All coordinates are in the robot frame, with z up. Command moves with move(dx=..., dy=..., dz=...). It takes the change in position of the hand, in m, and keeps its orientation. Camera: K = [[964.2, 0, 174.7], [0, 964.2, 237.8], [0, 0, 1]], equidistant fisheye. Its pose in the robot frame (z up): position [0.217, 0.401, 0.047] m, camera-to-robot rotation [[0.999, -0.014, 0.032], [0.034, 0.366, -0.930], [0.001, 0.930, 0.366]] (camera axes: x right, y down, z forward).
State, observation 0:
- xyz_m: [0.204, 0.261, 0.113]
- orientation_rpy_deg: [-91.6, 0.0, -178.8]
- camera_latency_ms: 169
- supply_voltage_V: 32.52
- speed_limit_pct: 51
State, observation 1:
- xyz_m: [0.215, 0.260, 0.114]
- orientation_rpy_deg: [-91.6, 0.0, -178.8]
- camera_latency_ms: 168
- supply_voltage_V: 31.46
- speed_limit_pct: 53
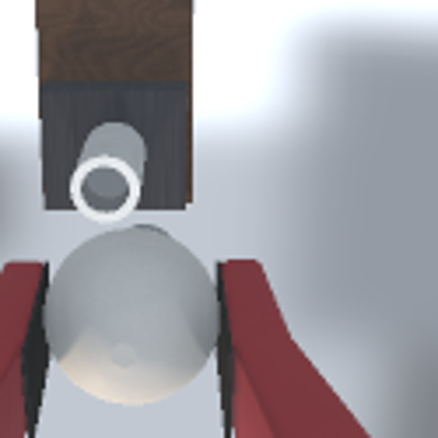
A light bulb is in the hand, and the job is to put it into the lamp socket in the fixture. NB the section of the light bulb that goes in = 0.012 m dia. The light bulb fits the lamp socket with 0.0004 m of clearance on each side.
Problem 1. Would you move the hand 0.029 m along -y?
move(dx=0.000, dy=-0.029, dz=0.000)
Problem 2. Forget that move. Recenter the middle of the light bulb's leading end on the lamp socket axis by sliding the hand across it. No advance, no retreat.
move(dx=-0.014, dy=-0.001, dz=0.013)
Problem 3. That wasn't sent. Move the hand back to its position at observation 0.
move(dx=-0.011, dy=0.001, dz=-0.001)
